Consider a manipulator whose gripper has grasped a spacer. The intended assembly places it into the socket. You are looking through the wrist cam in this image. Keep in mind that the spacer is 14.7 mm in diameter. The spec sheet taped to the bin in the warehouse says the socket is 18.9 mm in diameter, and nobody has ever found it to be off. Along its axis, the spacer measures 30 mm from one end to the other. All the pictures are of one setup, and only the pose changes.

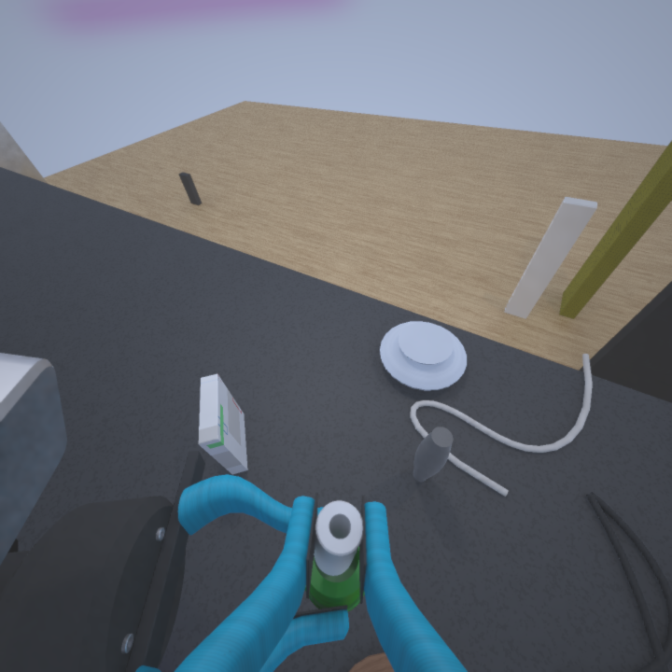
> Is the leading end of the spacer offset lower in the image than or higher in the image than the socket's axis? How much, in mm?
Lower, 3.0 mm
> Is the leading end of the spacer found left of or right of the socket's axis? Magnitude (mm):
Left, 1.4 mm
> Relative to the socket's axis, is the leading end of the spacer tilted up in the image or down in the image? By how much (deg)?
Up, 4°
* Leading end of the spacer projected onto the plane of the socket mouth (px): (333, 562)
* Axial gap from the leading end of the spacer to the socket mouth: 14.6 mm

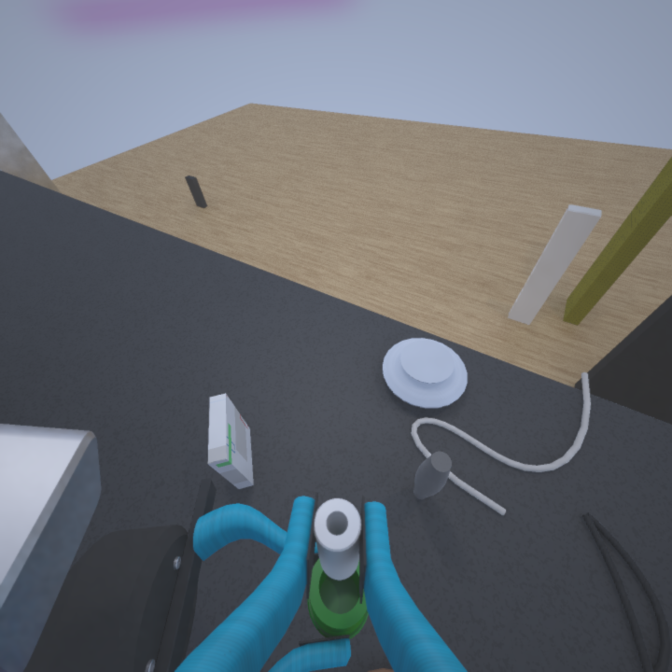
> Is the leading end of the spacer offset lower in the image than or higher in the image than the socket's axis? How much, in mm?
Higher, 1.3 mm
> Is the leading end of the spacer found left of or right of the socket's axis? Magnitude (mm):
Left, 1.1 mm
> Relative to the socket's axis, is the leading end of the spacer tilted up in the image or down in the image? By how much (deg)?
0°
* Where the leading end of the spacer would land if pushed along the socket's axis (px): (337, 581)
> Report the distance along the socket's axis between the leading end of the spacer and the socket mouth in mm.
Unclear when looking along the axis: about 28 to 47 mm. A look from the side would settle it.

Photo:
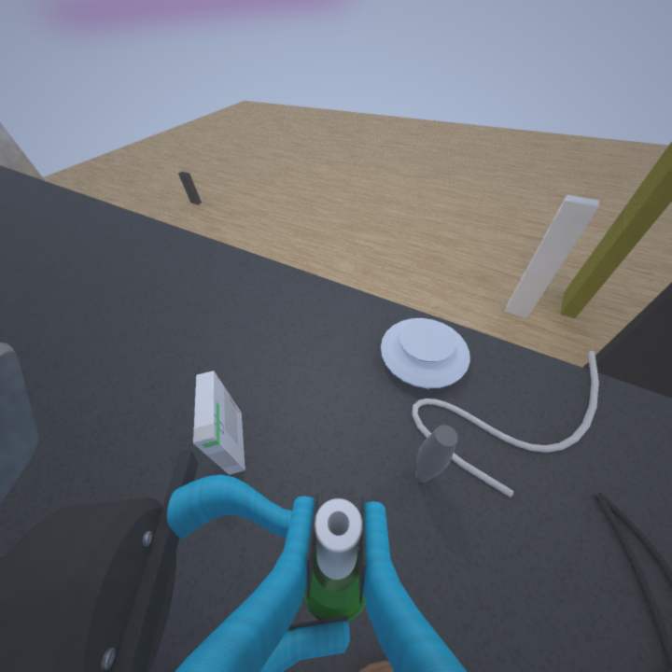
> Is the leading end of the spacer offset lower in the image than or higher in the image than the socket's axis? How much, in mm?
0.0 mm
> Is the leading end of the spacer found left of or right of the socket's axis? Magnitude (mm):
0.0 mm
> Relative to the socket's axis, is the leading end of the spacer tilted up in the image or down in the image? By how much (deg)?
0°
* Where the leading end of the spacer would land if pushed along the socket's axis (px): (336, 559)
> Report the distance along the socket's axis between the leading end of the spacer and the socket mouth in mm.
Unclear when looking along the axis: about 0 to 13 mm. A look from the side would settle it.

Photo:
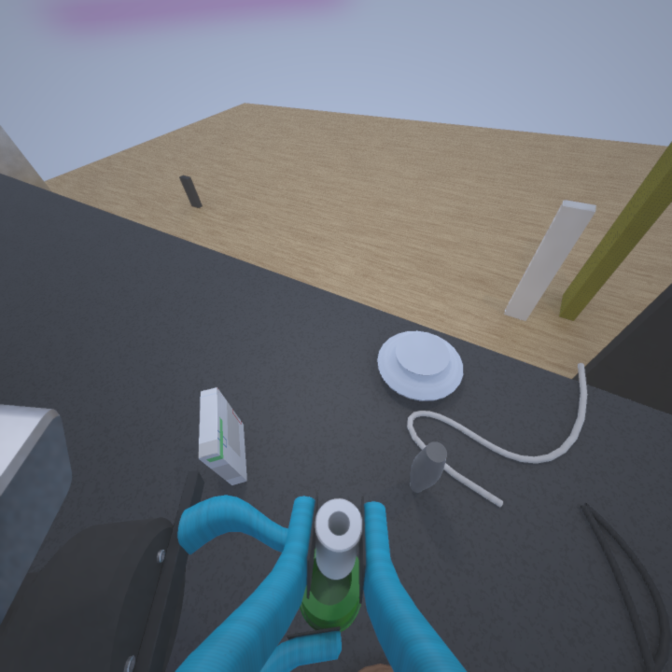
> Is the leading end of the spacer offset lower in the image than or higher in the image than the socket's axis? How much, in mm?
Higher, 0.2 mm
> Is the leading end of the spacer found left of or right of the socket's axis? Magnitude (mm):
Right, 2.2 mm
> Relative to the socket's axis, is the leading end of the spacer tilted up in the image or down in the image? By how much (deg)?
0°
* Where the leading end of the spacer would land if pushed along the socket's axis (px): (335, 575)
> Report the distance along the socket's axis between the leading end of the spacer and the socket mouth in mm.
Unclear when looking along the axis: about 19 to 36 mm. A look from the side would settle it.

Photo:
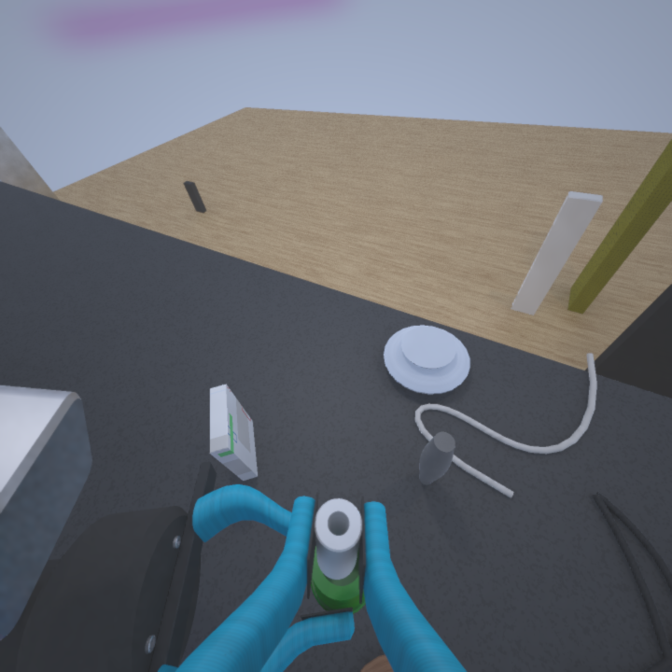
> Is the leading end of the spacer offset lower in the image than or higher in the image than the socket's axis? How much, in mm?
Lower, 5.4 mm
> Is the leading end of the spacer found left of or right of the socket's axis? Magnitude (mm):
Left, 1.5 mm
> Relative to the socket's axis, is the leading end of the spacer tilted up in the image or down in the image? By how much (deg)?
0°
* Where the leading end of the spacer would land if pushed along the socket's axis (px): (337, 574)
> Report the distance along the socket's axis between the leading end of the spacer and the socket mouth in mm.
Unclear when looking along the axis: about 16 to 34 mm. A look from the side would settle it.

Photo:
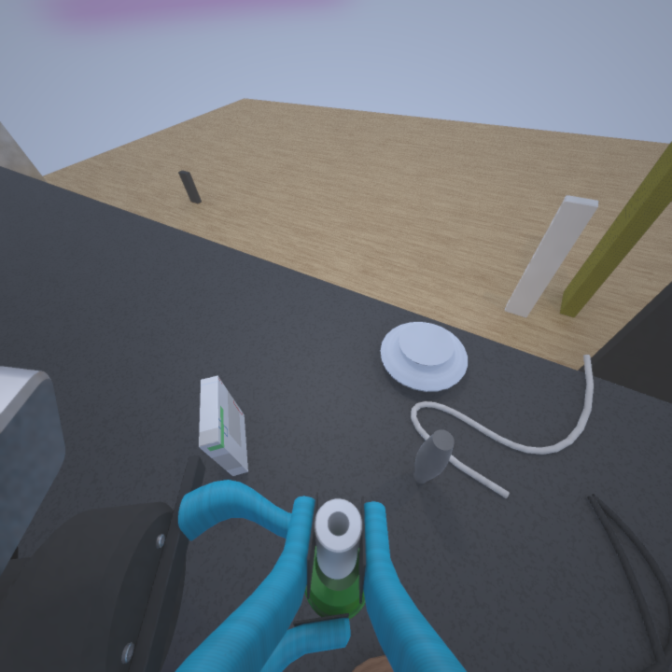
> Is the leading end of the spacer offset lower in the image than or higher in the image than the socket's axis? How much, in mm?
Lower, 1.9 mm
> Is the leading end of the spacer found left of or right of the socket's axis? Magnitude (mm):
Left, 0.7 mm
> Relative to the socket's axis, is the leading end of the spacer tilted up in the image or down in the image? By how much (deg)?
0°
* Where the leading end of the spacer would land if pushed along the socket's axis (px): (336, 566)
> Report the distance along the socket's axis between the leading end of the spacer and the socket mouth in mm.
Unclear when looking along the axis: about 7 to 24 mm. A look from the side would settle it.

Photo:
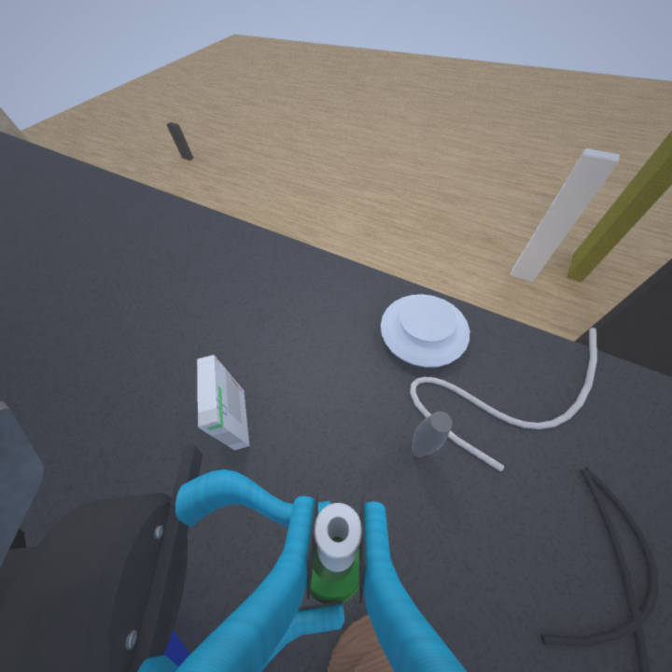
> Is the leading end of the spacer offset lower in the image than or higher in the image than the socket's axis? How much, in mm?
Lower, 0.3 mm
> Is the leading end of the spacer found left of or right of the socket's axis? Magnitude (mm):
Right, 1.8 mm
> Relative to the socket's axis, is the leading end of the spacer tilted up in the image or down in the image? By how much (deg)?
0°
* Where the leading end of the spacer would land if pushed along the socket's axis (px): (336, 554)
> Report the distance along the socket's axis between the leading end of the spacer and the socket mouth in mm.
Unclear when looking along the axis: about 7 to 24 mm. A look from the side would settle it.

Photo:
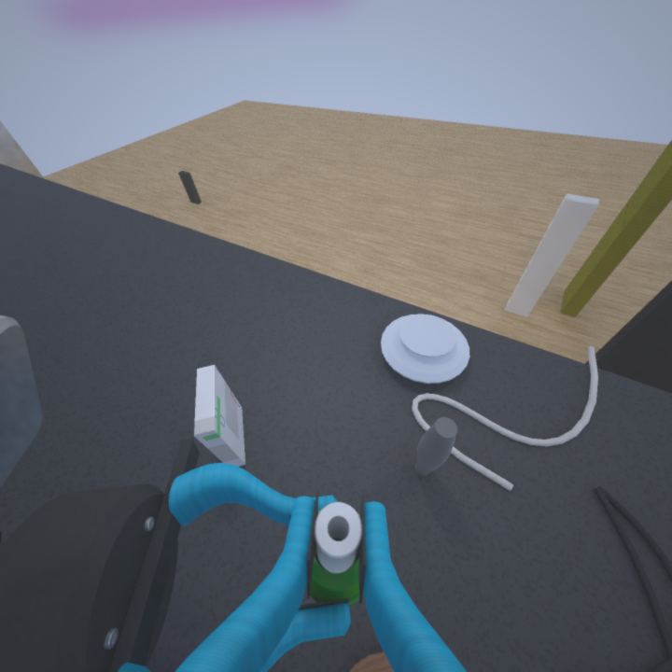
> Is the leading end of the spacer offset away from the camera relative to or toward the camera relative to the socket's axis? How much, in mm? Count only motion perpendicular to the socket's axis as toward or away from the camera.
Toward, 2.1 mm
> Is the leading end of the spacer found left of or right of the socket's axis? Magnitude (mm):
Left, 0.1 mm
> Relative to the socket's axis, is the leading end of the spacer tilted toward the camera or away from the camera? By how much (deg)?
Away, 6°
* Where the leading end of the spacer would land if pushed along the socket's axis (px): (336, 550)
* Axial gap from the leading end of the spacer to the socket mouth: 1.9 mm
